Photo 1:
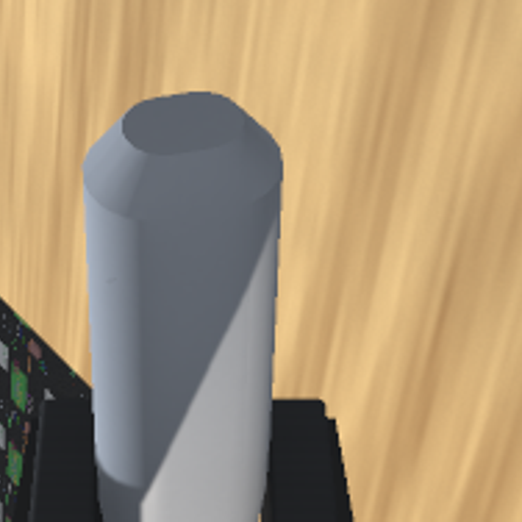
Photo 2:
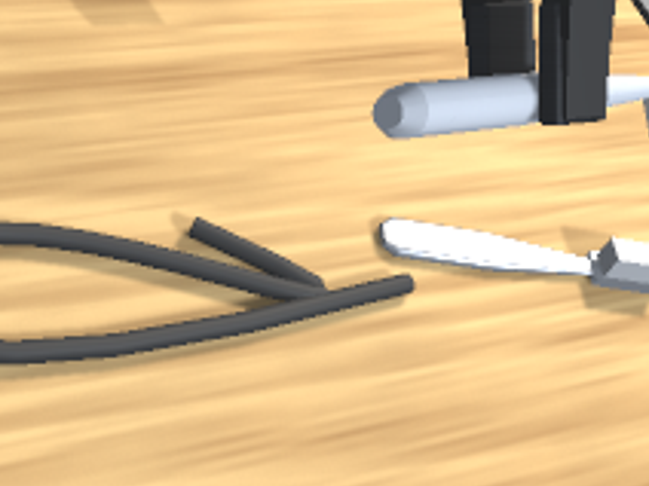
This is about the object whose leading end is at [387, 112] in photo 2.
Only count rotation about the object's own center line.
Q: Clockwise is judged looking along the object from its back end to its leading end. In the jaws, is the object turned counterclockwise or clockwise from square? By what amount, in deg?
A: clockwise, 14 degrees
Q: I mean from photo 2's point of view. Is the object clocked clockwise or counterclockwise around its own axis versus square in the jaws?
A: counterclockwise
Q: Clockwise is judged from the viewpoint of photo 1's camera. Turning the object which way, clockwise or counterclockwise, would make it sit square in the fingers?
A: clockwise
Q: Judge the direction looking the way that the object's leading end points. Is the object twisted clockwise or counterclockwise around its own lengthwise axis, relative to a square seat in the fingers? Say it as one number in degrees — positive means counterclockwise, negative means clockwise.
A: -14
